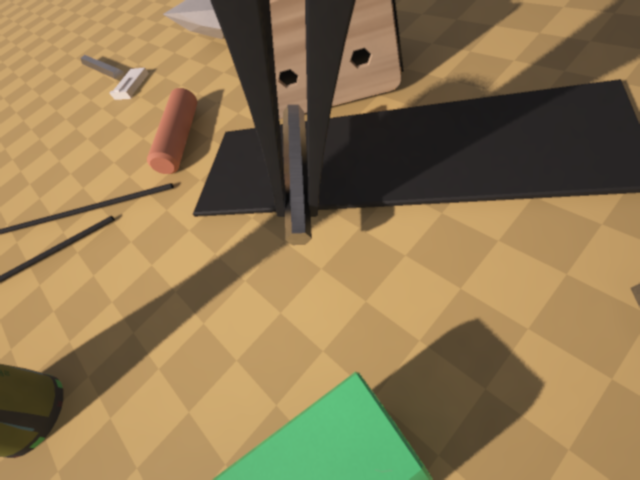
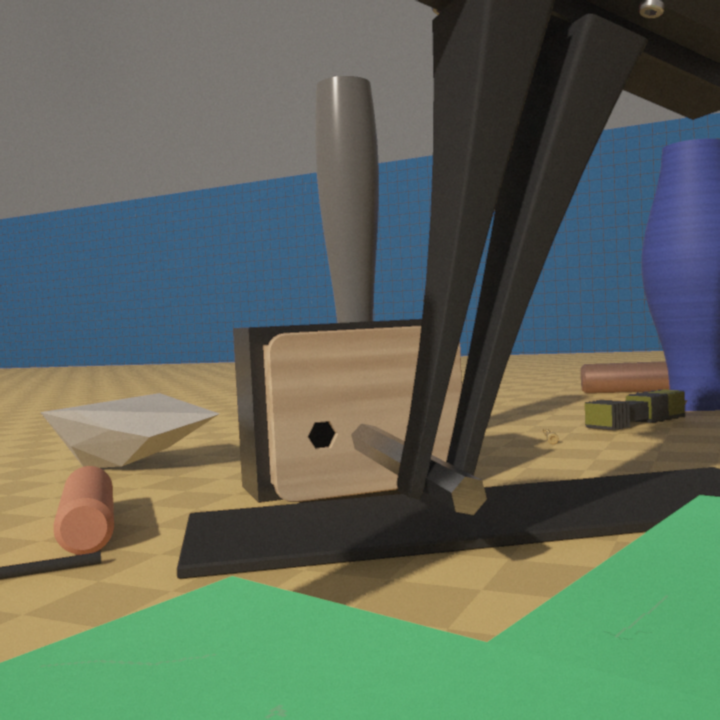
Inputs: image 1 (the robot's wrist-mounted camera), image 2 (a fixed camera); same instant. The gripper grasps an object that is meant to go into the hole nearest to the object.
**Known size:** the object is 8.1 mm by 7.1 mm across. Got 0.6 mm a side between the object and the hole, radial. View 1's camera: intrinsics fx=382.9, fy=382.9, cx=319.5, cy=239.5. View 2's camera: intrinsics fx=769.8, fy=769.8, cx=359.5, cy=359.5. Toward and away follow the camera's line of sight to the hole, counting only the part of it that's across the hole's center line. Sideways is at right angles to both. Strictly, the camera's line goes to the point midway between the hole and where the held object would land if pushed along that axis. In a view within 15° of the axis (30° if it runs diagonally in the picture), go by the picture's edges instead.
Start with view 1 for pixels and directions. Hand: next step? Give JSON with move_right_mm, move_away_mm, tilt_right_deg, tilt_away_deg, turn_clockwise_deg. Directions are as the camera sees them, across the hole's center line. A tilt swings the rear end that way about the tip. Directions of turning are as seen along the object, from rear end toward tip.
{"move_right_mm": -2.6, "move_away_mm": 3.6, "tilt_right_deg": -3, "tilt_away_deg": -4, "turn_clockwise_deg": -17}
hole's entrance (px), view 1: (288, 78)
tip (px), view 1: (293, 112)
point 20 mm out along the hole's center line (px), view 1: (286, 108)
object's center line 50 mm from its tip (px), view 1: (298, 222)
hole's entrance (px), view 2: (322, 435)
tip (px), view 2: (364, 437)
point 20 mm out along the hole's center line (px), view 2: (344, 444)
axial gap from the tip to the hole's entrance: 27 mm
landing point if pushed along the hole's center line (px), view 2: (334, 426)
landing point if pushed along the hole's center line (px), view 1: (294, 71)

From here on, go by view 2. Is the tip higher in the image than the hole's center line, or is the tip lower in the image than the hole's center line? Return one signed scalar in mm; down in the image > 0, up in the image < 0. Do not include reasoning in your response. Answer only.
-4
